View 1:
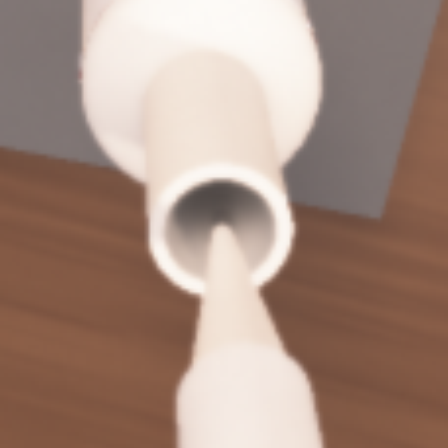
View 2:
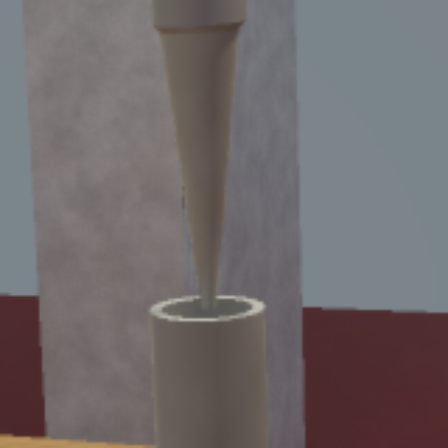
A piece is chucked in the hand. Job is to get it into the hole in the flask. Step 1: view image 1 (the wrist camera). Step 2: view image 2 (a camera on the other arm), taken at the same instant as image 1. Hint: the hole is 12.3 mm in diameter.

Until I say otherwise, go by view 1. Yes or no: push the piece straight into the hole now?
Yes. It's lined up and straight, so push it straight in.
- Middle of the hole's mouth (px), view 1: (220, 231)
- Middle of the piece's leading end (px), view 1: (222, 233)
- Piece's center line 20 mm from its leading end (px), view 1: (233, 317)
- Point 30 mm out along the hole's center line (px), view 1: (237, 362)
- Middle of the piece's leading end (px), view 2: (208, 307)
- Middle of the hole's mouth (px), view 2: (207, 308)
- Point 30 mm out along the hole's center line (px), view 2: (199, 82)
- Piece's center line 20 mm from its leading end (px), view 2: (203, 157)
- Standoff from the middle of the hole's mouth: 0.2 mm
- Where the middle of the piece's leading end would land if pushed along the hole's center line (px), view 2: (208, 308)
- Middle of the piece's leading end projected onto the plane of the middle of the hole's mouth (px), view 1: (222, 233)
